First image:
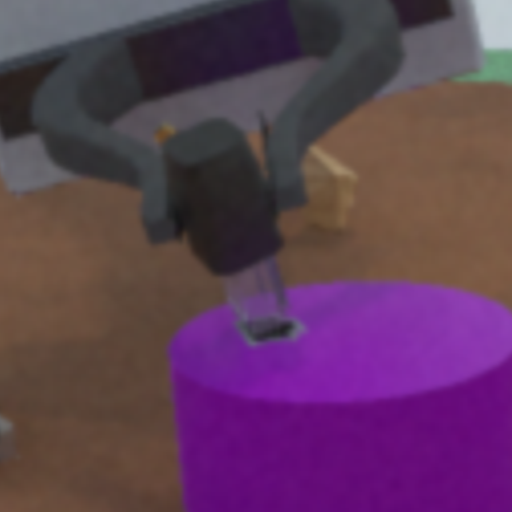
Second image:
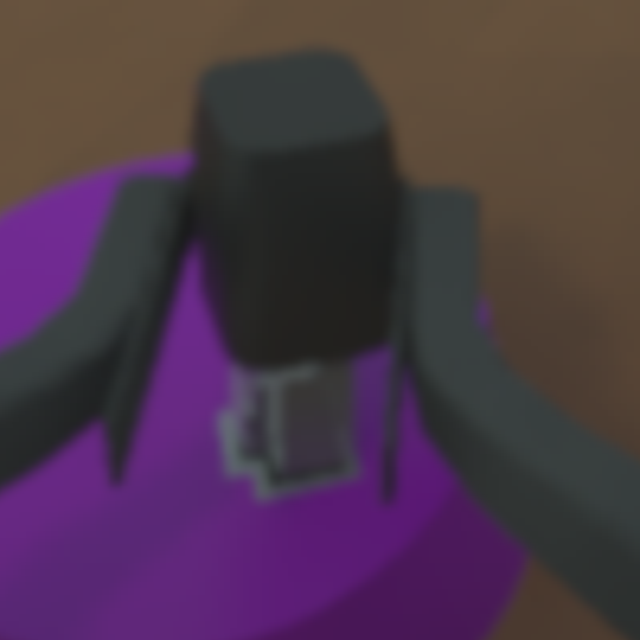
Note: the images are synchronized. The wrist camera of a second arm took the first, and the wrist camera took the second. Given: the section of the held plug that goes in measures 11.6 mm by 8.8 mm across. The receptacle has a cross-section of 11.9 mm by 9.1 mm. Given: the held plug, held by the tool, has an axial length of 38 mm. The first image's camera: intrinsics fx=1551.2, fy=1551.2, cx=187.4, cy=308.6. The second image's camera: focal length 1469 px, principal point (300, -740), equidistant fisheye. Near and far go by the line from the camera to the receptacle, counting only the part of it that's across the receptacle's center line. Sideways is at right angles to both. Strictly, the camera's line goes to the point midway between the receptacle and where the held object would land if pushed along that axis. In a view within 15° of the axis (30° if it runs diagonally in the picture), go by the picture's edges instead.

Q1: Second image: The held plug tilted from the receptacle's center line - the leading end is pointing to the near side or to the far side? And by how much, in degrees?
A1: near side, 8 degrees

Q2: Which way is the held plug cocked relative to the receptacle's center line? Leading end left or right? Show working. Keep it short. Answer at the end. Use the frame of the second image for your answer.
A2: Leading end at (300, 428)
30 mm back along its center line: (293, 176)
If it were straight, that would be at (209, 235)
The difference has a component of 102.9 px right
At about 12.77 px/mm, that's 102.9 / 12.77 = 8.1 mm
Its top leans asin(8.1 / 30) = 16° that way, so its leading end points left
=> left
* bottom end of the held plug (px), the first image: (259, 317)
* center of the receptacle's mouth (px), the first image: (264, 329)
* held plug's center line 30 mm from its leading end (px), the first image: (215, 179)
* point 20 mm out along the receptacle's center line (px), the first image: (256, 225)
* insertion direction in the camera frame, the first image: [0.09, 0.95, 0.31]
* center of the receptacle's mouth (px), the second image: (297, 428)
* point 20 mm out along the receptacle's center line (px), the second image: (240, 309)
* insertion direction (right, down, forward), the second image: [0.23, 0.95, 0.20]
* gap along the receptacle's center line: 2.0 mm
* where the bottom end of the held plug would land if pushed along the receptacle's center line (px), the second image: (305, 439)
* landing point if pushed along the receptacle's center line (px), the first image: (260, 327)
